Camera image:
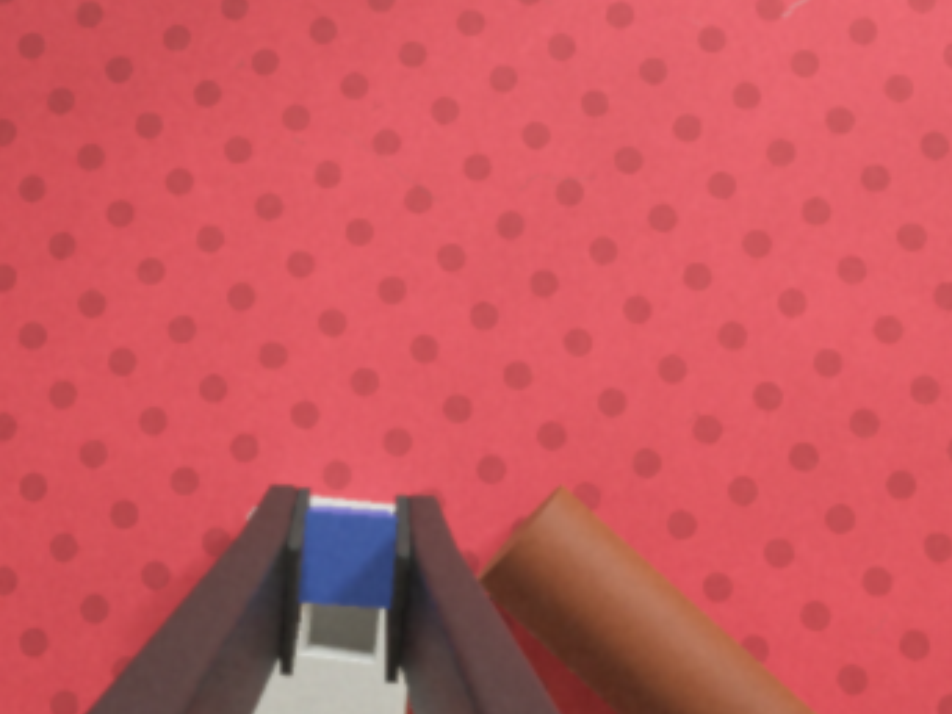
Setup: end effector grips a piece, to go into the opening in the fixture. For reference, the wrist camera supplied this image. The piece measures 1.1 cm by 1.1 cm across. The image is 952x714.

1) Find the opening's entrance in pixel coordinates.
x=340, y=618

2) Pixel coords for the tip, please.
x=349, y=544

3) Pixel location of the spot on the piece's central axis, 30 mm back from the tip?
x=348, y=558

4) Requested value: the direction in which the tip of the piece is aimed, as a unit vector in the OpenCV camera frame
[-0.04, 0.10, 0.99]

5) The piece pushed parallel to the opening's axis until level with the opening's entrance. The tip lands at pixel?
x=361, y=537

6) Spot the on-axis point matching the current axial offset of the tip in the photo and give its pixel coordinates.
x=326, y=636

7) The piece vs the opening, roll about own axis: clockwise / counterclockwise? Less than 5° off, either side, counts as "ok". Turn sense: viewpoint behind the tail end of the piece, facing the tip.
ok

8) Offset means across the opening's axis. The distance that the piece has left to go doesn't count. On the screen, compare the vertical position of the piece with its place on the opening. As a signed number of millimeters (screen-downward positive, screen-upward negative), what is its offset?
-13.5 mm

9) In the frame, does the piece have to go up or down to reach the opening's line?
It has to go down in the frame.

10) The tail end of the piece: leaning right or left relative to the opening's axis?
Right

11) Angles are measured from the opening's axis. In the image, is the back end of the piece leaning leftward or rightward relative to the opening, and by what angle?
Rightward, 5°
